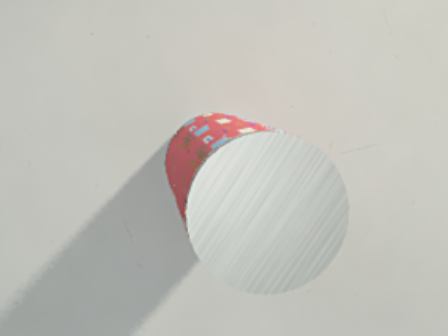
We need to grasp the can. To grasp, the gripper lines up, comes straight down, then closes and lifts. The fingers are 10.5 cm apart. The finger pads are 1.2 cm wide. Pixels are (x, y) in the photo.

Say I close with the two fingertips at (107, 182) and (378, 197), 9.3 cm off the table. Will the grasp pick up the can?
Yes.
